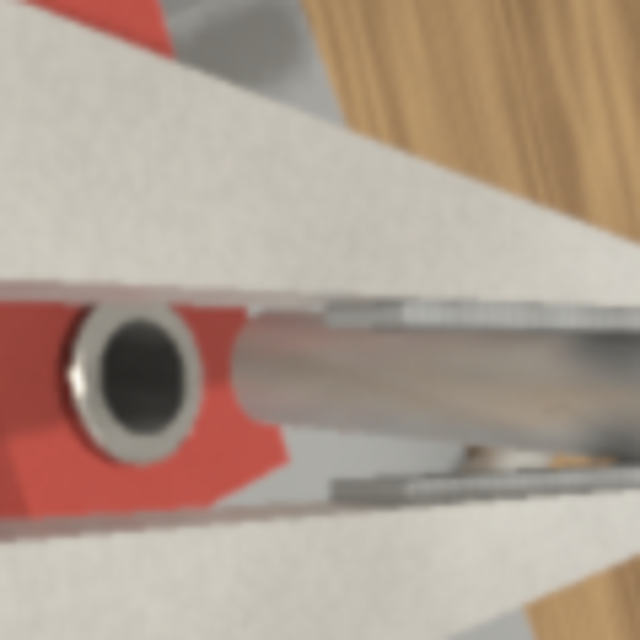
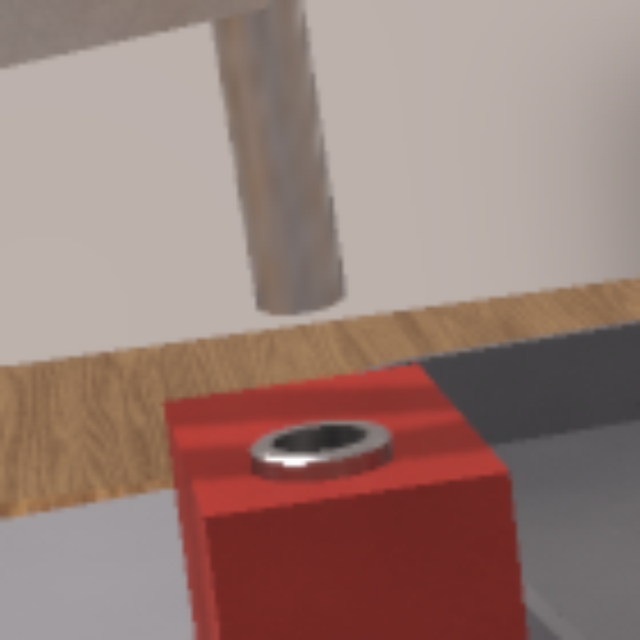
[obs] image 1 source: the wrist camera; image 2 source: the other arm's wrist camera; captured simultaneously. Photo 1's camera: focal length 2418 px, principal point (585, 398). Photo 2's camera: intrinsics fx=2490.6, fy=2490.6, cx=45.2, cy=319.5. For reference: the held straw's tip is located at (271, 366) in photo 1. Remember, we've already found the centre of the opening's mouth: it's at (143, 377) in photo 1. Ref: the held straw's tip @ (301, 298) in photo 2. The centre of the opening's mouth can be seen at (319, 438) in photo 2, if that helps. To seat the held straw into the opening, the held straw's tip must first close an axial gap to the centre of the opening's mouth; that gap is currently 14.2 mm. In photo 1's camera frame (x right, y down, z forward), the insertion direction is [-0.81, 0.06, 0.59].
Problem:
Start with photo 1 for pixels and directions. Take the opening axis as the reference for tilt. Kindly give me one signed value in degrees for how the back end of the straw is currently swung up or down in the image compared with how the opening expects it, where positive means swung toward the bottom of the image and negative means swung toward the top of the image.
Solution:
+7°
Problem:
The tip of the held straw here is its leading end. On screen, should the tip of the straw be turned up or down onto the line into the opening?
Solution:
down
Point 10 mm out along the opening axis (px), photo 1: (232, 369)
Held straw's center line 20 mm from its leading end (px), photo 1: (474, 383)
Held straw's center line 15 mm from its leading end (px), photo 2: (278, 152)
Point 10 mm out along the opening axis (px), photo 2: (307, 340)
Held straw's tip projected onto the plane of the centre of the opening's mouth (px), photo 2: (318, 438)
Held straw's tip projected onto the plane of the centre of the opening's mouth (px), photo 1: (142, 377)
